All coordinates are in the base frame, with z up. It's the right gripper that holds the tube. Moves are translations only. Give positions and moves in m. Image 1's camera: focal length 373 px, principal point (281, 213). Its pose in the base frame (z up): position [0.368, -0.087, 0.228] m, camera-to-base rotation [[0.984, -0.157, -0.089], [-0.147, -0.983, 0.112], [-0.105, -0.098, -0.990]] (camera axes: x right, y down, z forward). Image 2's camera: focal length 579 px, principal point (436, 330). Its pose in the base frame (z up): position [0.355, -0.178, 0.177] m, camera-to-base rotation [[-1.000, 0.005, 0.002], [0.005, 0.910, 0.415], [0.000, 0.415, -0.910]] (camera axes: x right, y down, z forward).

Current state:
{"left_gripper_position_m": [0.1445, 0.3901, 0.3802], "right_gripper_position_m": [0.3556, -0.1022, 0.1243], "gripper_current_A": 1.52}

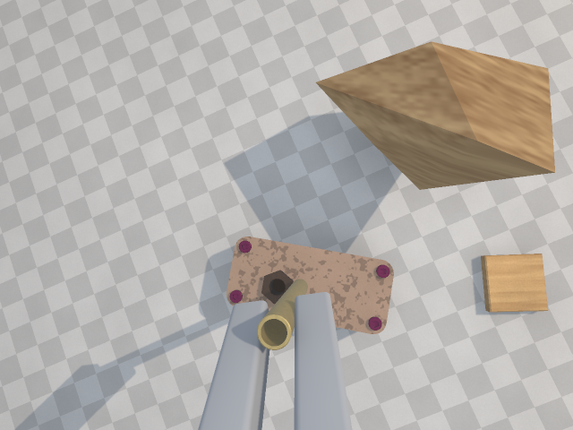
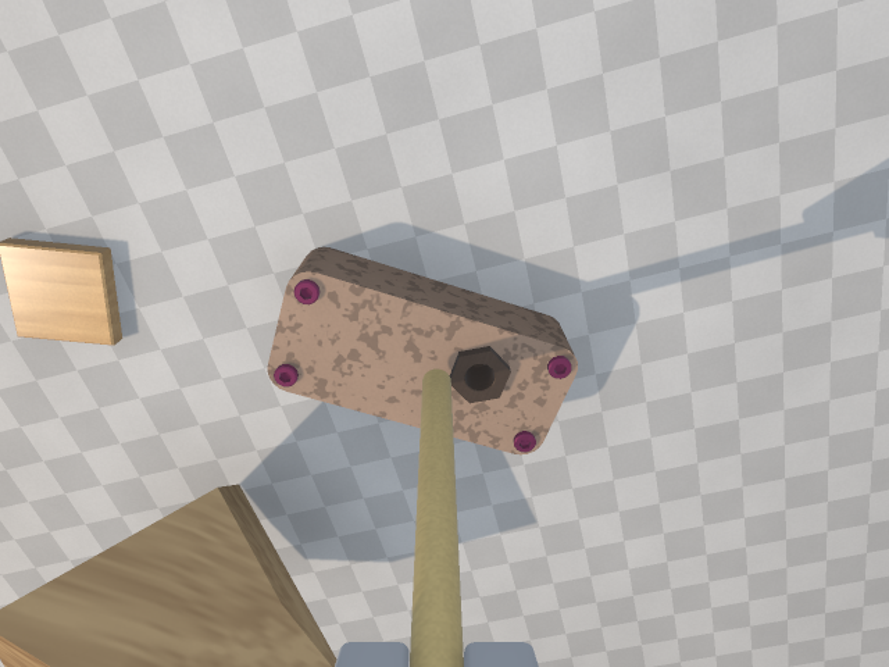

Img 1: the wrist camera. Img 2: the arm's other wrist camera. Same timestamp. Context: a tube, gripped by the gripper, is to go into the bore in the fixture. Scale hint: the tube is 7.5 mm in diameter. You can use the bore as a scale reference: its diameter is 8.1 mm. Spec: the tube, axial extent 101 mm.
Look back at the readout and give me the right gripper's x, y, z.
[0.3556, -0.1022, 0.1243]
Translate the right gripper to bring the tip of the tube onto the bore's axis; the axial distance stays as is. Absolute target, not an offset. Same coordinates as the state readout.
[0.3440, -0.1012, 0.1243]
